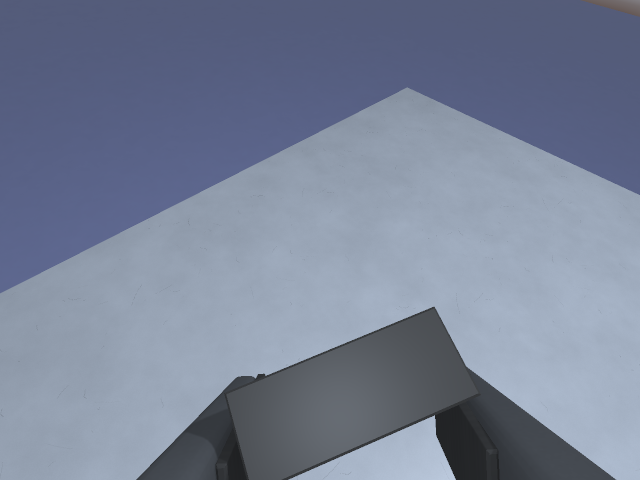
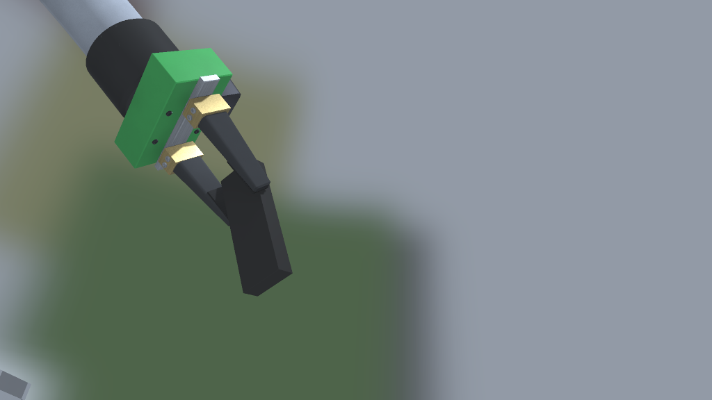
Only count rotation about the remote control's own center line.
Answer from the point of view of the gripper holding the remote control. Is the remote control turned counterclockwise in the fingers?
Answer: yes
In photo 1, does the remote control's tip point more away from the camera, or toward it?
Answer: away
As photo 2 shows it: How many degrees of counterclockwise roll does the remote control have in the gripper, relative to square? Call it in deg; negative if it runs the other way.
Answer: -18
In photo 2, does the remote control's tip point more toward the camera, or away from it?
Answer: toward
